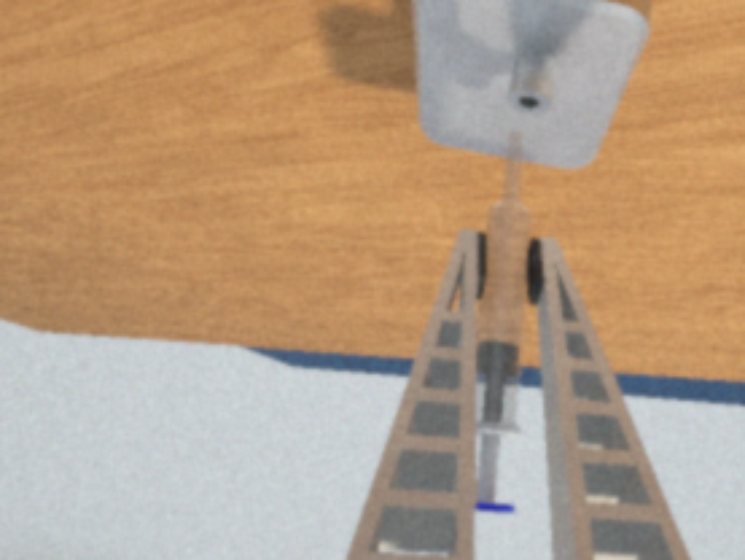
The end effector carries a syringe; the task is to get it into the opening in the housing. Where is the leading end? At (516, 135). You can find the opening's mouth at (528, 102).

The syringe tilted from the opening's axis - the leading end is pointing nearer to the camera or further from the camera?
Nearer
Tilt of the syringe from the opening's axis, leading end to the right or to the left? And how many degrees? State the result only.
Left, 5°
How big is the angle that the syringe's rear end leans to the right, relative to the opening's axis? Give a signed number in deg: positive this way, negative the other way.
5
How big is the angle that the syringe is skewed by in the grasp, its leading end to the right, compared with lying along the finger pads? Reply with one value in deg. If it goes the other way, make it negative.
2
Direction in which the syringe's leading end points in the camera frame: [0.09, -0.92, 0.37]
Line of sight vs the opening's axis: 57°
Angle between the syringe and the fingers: 29°
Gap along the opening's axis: 10.3 mm
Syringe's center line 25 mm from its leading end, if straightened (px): (499, 225)
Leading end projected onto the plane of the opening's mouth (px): (523, 101)
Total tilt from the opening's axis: 6°
